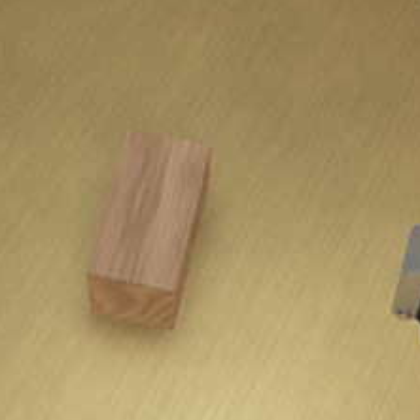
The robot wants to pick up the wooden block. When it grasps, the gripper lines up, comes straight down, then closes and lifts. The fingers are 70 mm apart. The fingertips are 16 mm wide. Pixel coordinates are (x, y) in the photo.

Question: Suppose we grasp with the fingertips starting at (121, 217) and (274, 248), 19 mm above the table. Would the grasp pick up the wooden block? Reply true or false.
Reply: false
